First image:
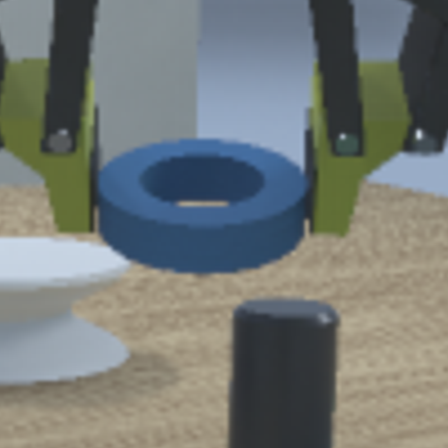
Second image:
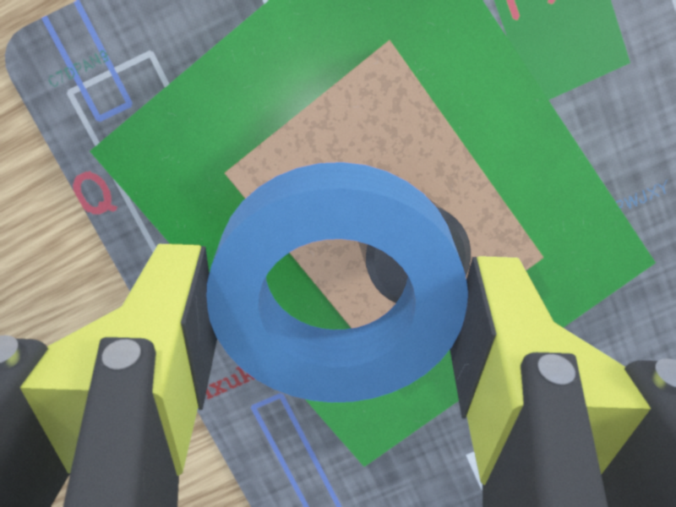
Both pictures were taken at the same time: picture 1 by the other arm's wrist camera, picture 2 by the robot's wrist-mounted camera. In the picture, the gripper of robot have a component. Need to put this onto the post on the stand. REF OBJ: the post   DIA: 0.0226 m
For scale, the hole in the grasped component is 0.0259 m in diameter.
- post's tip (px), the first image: [286, 306]
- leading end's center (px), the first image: [201, 227]
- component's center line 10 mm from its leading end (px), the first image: [202, 182]
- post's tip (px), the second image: [419, 258]
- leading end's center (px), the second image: [336, 273]
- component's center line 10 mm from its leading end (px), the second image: [337, 305]
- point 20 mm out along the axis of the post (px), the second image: [439, 286]
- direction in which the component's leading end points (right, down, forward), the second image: [0.00, -0.51, 0.86]
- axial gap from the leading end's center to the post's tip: 0.0161 m
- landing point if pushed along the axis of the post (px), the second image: [334, 252]
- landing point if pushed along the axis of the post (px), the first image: [200, 303]
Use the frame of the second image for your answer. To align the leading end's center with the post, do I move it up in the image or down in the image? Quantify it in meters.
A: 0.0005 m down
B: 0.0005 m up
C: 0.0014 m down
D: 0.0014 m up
C
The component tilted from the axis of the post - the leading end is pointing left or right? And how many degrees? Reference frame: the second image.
right, 1°
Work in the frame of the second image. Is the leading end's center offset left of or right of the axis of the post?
left
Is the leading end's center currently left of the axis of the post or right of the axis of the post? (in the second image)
left
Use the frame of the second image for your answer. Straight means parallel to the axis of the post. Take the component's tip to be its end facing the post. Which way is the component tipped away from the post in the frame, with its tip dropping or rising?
rising
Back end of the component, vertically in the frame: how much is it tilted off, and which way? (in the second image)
17°, down
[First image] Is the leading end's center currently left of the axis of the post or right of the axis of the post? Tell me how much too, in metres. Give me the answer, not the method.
left, 0.0180 m
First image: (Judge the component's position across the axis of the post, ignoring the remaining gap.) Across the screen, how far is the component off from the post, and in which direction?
18.0 mm to the left
